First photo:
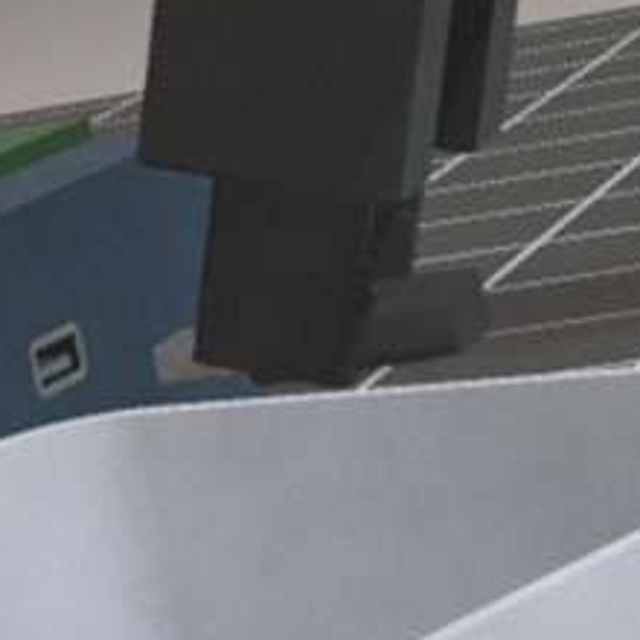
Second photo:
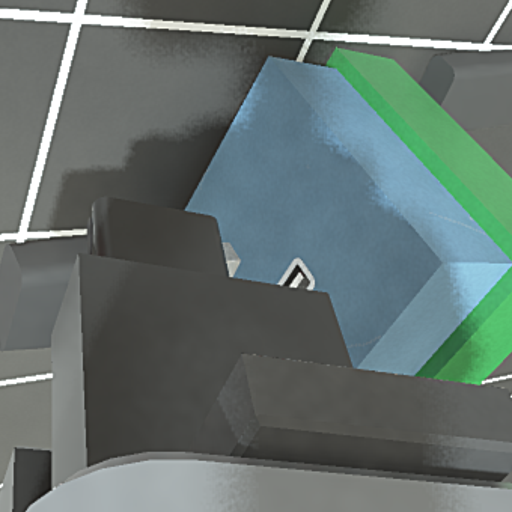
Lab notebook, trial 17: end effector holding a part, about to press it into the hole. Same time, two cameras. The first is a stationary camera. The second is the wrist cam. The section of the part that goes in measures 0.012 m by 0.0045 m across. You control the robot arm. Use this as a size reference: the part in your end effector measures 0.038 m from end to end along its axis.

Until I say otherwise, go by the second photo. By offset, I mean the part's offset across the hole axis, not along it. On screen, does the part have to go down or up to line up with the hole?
Down

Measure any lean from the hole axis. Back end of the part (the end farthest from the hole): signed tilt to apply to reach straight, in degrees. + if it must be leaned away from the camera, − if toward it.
-4°

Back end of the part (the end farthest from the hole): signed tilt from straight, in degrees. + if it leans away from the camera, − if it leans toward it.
4°

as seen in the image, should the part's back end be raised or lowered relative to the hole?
it should be raised.

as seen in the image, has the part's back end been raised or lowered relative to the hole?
it's been lowered.

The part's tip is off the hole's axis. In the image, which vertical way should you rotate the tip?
Down

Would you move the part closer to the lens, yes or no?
No

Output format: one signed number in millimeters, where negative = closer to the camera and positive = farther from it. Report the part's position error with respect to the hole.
-2.5

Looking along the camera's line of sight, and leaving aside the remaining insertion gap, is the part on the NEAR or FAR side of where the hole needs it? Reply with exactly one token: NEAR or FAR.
NEAR
